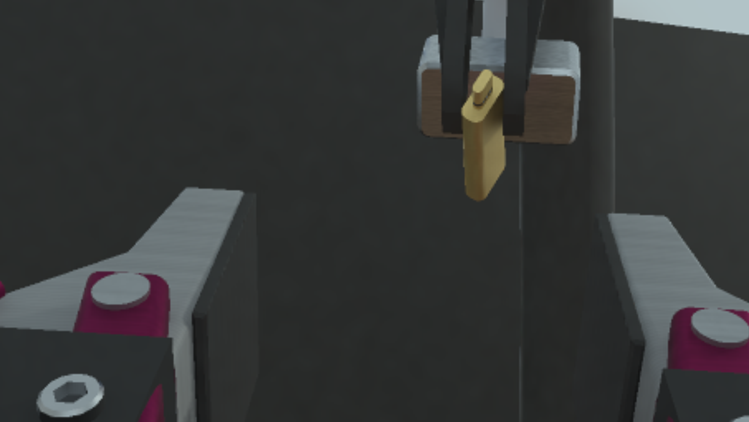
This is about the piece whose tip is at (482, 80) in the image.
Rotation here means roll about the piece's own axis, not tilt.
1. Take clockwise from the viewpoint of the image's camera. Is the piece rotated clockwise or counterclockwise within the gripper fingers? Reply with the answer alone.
clockwise

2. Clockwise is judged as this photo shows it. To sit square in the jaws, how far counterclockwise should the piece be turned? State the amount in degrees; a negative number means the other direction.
28

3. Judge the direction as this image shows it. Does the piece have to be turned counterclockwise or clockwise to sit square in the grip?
counterclockwise
